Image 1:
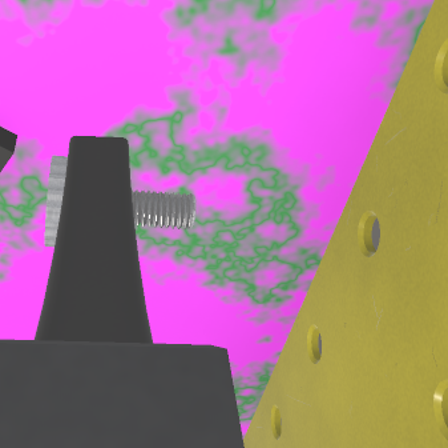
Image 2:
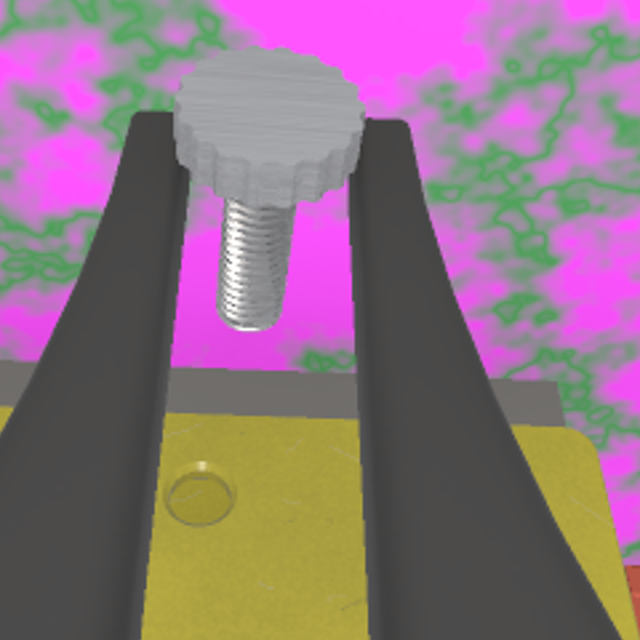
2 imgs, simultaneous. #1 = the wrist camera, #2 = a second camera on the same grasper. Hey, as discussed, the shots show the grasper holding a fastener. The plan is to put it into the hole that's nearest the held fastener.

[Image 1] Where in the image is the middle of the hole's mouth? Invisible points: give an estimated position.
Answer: (368, 233)
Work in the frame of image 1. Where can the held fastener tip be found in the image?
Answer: (192, 212)
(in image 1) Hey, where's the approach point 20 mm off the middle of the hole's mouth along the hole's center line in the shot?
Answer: (281, 229)
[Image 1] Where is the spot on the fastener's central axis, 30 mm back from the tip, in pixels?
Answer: (52, 201)
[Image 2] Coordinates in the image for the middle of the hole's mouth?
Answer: (200, 493)
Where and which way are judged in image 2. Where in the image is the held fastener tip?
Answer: (249, 308)
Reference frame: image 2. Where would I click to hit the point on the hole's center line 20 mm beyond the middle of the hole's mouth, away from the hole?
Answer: (200, 405)
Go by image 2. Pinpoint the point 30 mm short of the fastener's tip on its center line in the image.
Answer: (270, 107)
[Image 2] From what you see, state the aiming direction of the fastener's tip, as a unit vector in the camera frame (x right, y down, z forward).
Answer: [-0.10, 0.76, 0.65]
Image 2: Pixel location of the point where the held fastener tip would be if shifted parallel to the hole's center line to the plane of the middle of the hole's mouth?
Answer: (240, 505)
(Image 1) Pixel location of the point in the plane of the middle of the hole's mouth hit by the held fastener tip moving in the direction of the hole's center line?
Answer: (380, 220)
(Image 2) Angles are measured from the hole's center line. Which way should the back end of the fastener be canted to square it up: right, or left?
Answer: It should be canted left.
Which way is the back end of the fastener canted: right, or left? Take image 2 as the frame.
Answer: It's canted right.
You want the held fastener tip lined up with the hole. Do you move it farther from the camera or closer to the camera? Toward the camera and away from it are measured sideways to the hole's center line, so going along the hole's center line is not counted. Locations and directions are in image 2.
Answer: Farther
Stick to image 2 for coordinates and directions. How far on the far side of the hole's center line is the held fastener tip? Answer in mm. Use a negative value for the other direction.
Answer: -1.9
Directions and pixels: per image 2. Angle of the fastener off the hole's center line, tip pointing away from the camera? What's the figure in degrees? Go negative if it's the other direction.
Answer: 0
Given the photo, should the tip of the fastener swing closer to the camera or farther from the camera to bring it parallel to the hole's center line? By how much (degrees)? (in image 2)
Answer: 0 deg
